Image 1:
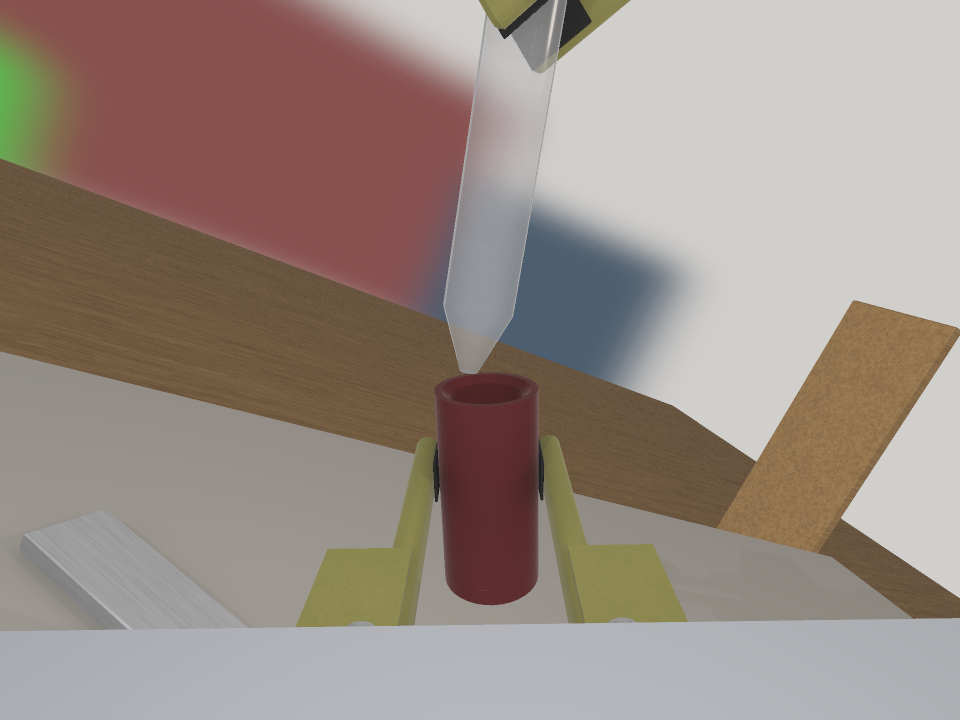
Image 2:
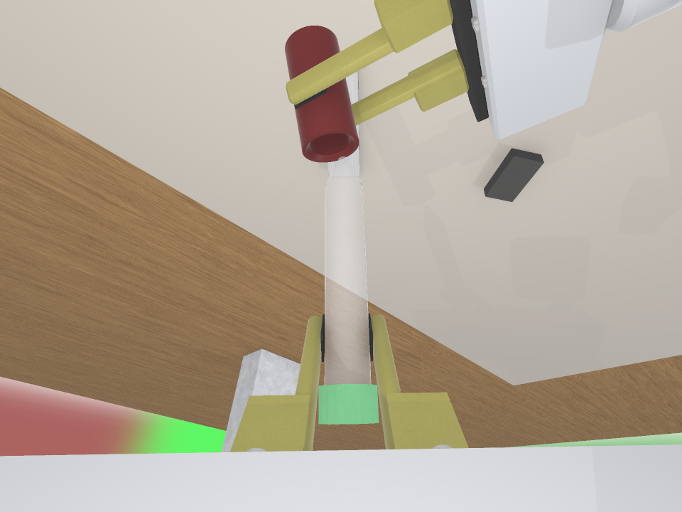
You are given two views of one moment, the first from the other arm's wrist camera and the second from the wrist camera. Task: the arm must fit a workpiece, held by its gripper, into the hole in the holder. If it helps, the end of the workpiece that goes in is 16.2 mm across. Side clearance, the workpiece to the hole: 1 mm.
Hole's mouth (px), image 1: (486, 387)
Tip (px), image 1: (468, 371)
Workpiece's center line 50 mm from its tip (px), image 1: (503, 148)
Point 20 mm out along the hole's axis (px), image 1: (483, 306)
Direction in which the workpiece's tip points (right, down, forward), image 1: [-0.16, 0.97, 0.19]
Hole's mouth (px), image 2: (330, 147)
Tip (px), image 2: (343, 159)
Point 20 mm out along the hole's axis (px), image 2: (338, 189)
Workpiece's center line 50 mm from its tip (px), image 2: (345, 266)
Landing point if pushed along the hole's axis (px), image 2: (341, 148)
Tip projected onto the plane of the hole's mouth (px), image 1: (469, 392)
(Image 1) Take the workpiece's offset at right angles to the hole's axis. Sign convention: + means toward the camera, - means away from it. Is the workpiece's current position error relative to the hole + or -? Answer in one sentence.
The error is +.
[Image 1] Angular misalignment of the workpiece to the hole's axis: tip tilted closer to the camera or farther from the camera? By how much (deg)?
Closer, 4.9°
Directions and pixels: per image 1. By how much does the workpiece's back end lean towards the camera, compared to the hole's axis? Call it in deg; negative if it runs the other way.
-4.9
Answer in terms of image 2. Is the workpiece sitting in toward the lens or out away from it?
out
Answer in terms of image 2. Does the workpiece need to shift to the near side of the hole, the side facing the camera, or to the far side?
near
